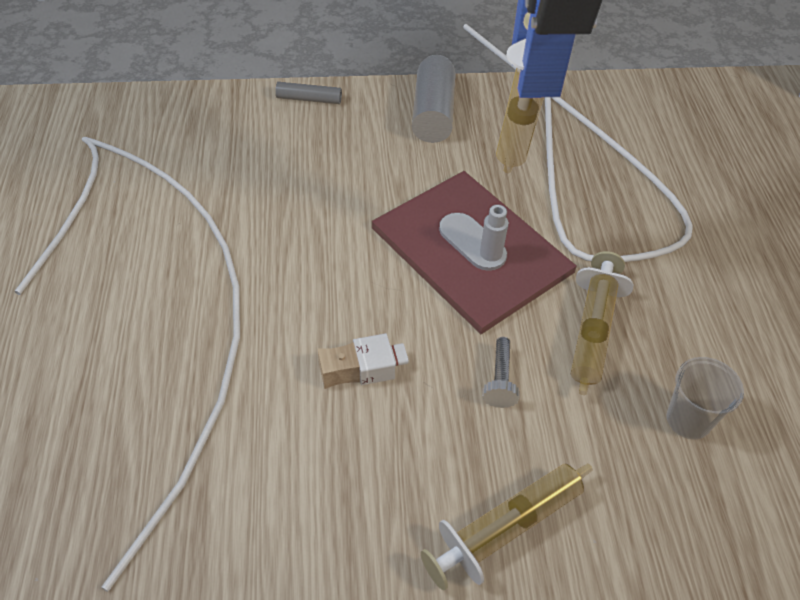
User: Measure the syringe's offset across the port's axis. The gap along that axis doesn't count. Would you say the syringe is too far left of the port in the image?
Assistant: No
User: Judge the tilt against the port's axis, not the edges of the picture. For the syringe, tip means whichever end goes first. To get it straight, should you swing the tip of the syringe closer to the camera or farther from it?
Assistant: closer
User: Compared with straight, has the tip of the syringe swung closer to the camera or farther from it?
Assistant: farther
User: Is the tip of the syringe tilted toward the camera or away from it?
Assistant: away
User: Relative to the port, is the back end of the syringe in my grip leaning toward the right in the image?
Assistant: Yes
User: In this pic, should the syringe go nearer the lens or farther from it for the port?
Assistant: Nearer
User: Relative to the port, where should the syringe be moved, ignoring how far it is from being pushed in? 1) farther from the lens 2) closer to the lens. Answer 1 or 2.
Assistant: 2
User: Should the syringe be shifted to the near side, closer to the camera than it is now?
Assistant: Yes
